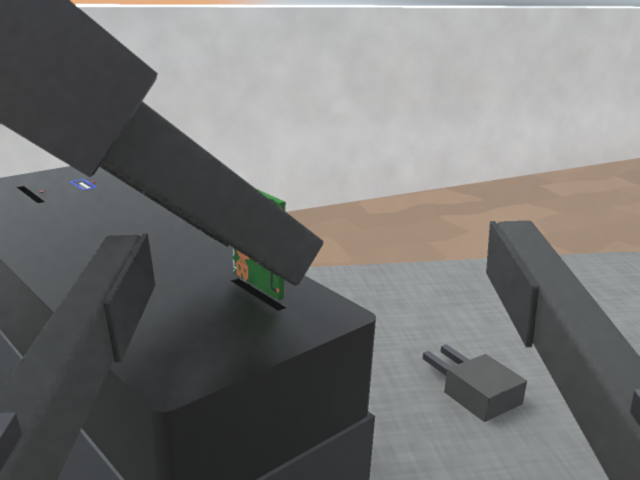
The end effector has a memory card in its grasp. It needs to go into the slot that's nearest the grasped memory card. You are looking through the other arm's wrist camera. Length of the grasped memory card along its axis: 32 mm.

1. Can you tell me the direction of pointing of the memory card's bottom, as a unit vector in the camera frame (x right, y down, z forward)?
[-0.04, 0.92, 0.40]
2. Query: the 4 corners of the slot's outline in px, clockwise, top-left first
(230, 280), (239, 277), (287, 307), (278, 310)
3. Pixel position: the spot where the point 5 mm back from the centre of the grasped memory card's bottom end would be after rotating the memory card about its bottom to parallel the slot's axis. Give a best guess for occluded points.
(257, 271)
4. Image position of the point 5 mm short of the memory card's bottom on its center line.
(257, 271)
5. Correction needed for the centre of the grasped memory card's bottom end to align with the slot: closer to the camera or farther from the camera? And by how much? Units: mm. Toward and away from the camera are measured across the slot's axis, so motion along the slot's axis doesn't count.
closer, 0.5 mm
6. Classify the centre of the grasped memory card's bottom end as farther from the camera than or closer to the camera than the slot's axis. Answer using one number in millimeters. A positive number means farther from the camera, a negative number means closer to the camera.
0.5
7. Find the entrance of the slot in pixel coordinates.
(258, 293)
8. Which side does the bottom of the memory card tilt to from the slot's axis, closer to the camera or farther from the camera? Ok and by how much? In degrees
farther, 0.2°
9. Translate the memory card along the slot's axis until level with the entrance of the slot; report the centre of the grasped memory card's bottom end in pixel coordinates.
(257, 292)
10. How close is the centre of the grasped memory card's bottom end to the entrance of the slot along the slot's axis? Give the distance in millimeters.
2.5 mm
